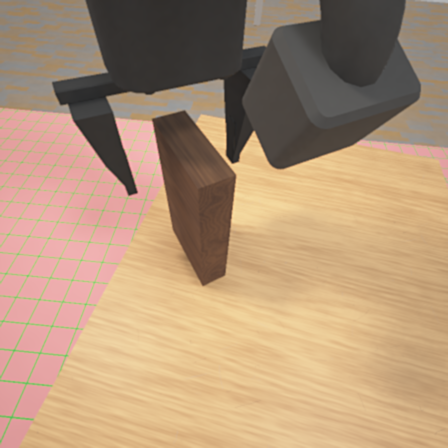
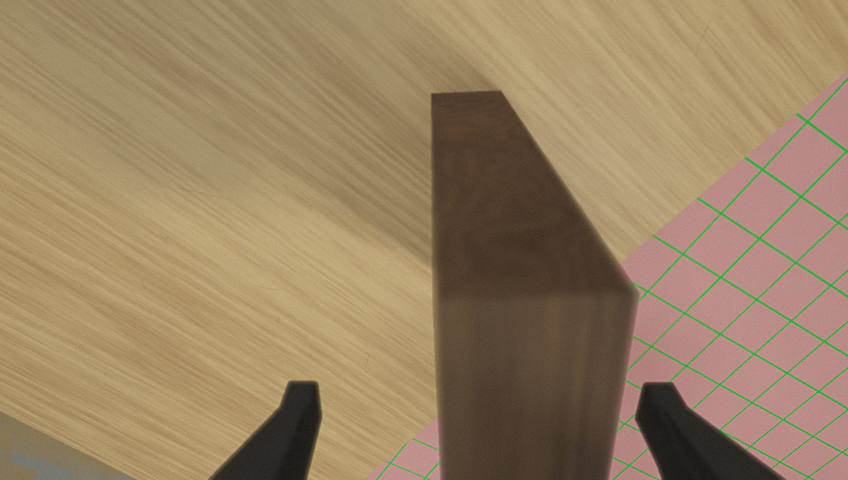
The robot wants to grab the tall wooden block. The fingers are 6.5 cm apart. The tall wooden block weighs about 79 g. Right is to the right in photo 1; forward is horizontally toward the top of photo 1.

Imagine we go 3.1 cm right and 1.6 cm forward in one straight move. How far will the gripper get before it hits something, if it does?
About 2.0 cm
